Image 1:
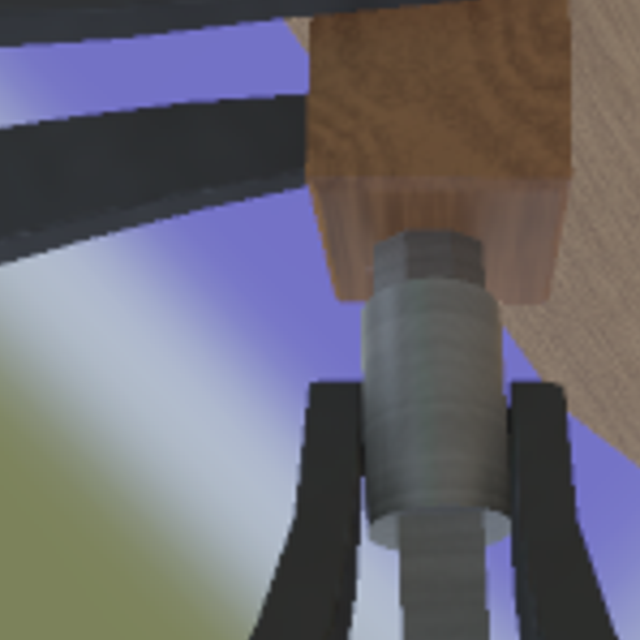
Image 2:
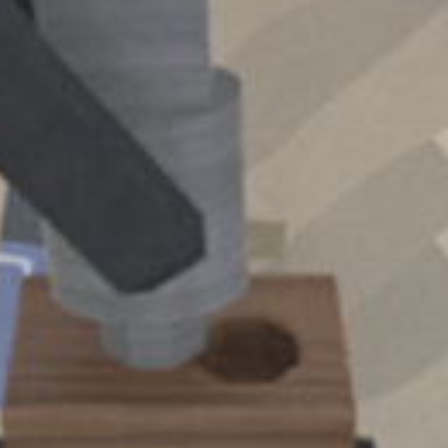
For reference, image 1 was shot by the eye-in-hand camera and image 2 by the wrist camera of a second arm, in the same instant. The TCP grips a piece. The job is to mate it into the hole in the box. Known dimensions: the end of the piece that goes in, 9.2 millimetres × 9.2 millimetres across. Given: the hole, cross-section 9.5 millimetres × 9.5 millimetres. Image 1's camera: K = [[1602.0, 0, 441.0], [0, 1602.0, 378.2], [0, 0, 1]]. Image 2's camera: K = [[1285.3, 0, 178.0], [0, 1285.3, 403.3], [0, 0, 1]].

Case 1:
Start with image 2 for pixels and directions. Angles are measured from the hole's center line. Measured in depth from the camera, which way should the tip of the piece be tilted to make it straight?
Away from the camera

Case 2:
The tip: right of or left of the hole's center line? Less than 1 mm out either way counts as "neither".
Left

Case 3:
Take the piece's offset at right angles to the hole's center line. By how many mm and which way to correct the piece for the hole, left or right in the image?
8.3 mm right

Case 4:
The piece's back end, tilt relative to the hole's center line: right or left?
Left
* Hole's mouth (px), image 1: (425, 275)
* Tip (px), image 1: (427, 250)
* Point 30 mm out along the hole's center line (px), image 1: (422, 609)
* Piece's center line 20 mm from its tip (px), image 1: (437, 478)
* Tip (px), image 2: (155, 338)
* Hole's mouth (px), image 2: (246, 345)
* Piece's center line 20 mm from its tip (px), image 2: (136, 140)
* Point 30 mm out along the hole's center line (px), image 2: (260, 38)
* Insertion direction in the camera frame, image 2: [0.00, 0.74, 0.67]
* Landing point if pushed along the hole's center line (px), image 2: (155, 343)
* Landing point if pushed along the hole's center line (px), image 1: (427, 244)
